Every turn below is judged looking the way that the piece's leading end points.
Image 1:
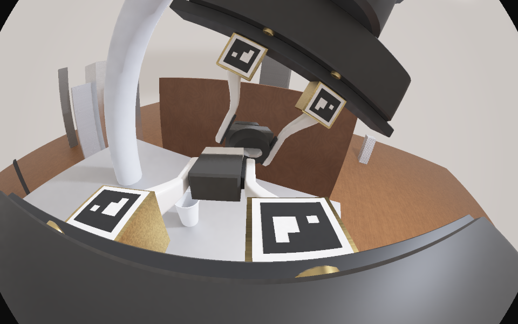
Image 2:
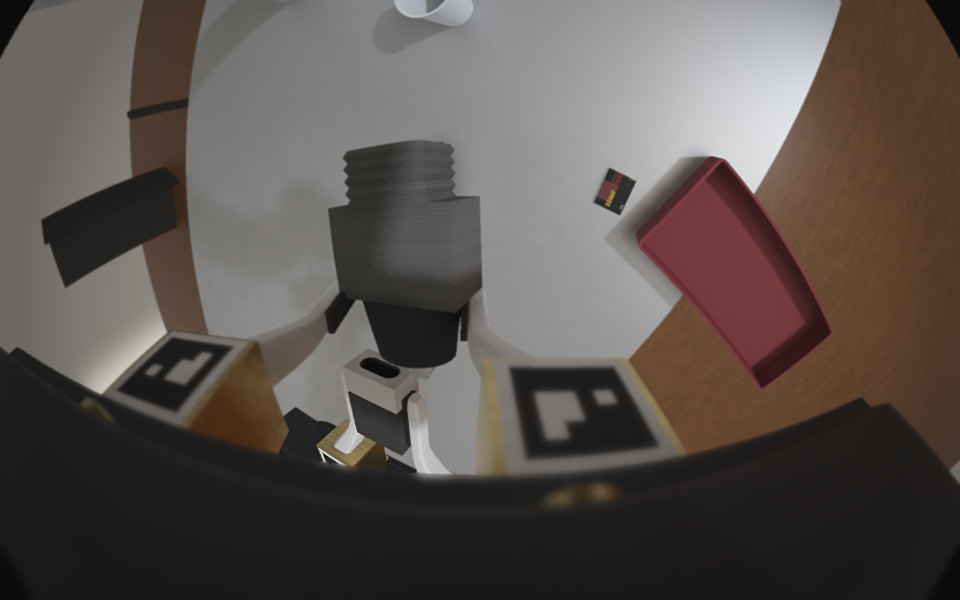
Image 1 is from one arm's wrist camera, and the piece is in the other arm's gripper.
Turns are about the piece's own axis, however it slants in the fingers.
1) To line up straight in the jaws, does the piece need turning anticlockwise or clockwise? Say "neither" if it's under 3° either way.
Anticlockwise
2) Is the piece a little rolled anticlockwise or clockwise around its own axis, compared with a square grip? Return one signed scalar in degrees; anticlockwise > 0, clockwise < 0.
-22
